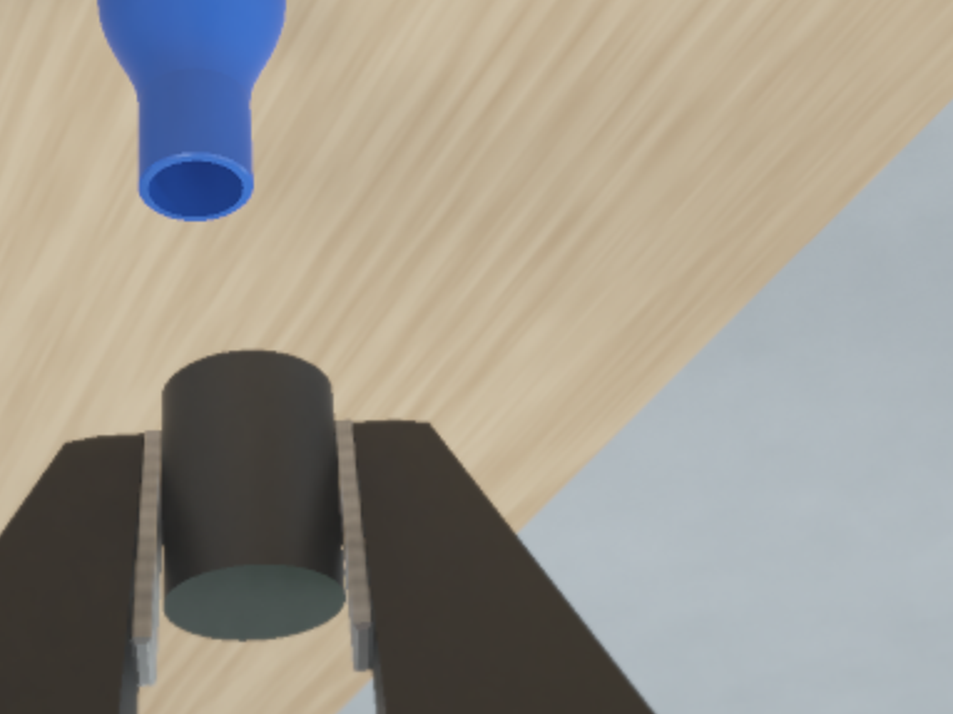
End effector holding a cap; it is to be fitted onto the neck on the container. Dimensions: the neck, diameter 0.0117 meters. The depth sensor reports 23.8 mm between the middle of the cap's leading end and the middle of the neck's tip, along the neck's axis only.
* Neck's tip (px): (195, 189)
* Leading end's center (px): (247, 392)
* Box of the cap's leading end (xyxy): [161, 348, 331, 434]
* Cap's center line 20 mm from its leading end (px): (254, 585)
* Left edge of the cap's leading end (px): (161, 395)
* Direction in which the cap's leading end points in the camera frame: [-0.09, -0.82, 0.56]
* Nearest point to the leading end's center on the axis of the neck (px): (199, 391)
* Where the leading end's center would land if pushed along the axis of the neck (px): (240, 192)
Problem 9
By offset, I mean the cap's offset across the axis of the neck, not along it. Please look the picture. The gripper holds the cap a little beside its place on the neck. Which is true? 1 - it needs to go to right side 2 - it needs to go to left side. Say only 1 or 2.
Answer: 2
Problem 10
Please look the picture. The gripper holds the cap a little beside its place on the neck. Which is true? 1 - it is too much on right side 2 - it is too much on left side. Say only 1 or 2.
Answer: 1
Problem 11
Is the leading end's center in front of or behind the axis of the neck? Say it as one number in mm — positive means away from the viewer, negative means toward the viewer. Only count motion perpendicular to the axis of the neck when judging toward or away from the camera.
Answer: 0.6
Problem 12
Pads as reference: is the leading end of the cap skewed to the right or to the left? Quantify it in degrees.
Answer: 0°
